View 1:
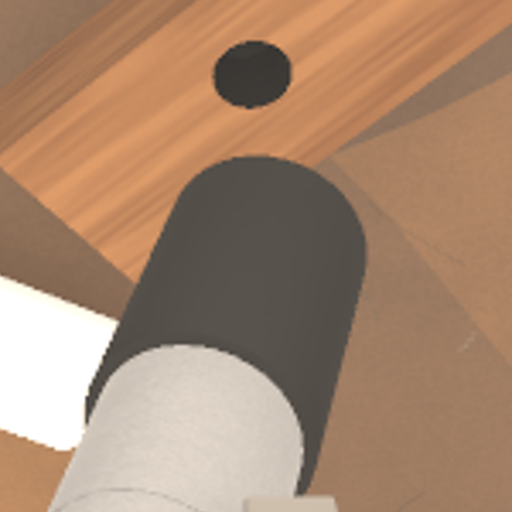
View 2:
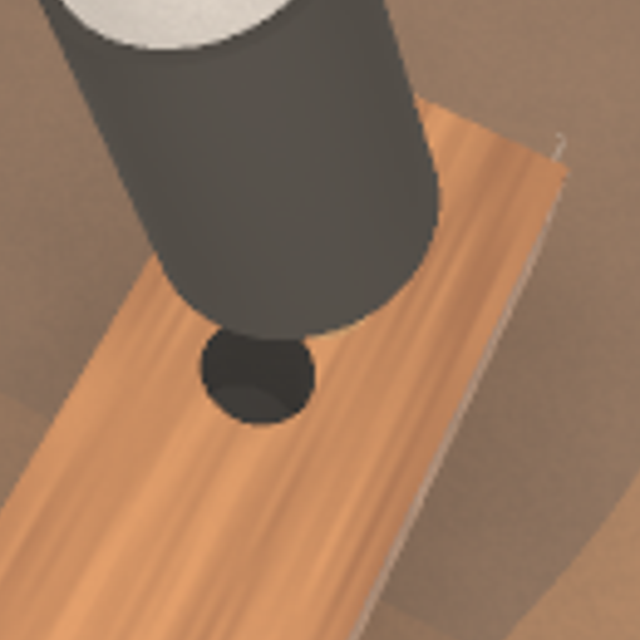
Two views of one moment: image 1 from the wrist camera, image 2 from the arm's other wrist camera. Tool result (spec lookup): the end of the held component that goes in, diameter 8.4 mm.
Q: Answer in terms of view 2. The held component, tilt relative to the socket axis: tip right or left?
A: right
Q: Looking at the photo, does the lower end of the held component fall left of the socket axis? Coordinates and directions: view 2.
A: no
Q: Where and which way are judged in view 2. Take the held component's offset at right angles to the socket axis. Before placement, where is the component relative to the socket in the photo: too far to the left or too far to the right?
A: It's too far to the right.
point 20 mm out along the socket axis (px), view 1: (273,181)
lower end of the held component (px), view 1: (284,193)
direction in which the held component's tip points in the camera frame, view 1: [0.26, -0.36, 0.90]
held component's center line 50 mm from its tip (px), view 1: (177,494)
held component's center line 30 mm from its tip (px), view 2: (232,44)
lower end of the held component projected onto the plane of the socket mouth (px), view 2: (295,405)
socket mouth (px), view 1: (252,75)
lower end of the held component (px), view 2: (325,287)
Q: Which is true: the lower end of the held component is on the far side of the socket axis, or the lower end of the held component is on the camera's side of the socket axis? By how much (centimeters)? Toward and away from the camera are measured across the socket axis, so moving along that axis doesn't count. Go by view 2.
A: camera's side, 0.2 cm
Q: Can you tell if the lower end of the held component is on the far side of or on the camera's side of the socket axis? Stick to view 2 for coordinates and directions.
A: camera's side
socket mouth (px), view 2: (257,370)
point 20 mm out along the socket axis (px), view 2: (289,232)
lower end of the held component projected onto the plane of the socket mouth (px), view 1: (265,101)
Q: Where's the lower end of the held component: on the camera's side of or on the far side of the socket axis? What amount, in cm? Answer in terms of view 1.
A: far side, 0.4 cm
